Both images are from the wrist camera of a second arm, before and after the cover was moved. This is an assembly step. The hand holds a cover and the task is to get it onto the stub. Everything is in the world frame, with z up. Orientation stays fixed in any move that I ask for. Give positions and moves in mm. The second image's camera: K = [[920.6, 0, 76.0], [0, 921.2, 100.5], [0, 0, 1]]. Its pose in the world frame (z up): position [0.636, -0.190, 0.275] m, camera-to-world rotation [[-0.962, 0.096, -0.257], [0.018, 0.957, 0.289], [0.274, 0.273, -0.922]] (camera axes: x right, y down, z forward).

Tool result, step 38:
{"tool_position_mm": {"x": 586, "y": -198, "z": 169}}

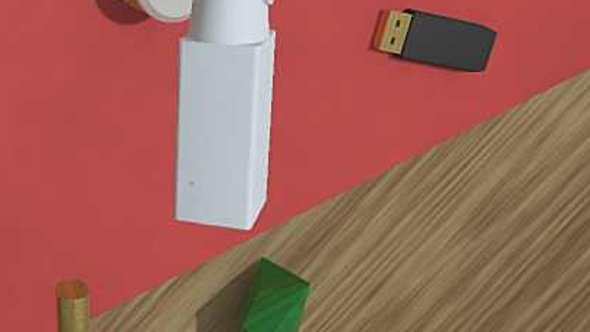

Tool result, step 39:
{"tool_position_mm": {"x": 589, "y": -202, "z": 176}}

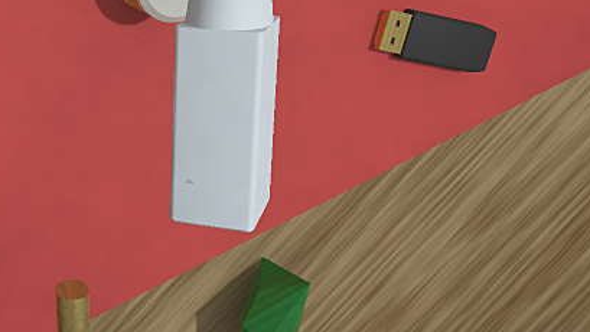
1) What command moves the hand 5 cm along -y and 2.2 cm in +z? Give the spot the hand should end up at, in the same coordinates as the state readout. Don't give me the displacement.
{"x": 589, "y": -252, "z": 198}
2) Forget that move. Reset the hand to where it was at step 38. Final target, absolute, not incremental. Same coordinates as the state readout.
{"x": 586, "y": -198, "z": 169}
